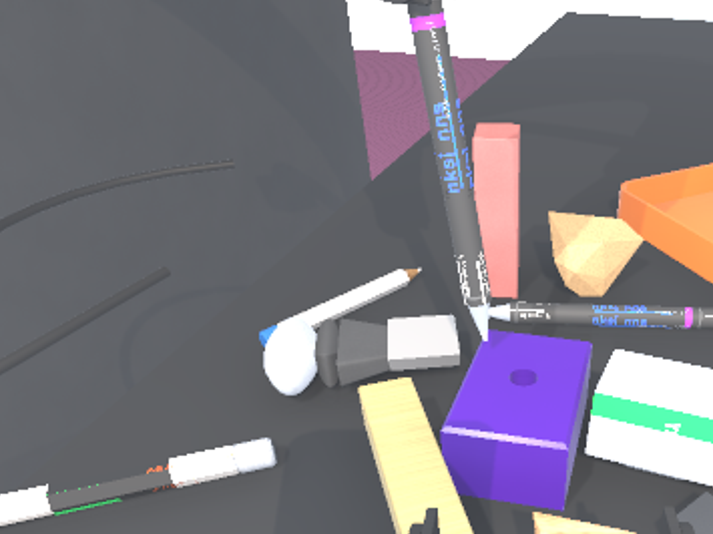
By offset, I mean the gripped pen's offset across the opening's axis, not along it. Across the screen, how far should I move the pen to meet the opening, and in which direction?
13.5 mm to the right
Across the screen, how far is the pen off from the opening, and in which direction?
13.5 mm to the left
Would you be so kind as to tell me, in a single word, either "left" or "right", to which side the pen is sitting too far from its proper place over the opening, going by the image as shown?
left
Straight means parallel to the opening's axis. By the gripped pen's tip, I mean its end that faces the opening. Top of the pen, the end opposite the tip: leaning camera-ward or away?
Away
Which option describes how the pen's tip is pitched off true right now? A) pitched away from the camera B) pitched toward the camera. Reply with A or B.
B
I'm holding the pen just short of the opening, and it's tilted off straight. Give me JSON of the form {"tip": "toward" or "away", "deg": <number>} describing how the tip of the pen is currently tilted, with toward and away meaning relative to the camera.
{"tip": "toward", "deg": 5}
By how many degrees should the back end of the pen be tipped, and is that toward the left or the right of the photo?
8°, toward the right.
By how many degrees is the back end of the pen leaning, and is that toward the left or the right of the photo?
8°, toward the left.
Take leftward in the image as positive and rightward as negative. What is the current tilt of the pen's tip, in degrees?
-8°
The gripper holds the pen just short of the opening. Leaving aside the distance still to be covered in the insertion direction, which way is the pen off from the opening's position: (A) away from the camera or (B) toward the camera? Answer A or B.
A
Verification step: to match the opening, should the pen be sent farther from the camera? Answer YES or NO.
NO
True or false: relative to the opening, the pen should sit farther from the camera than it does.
False
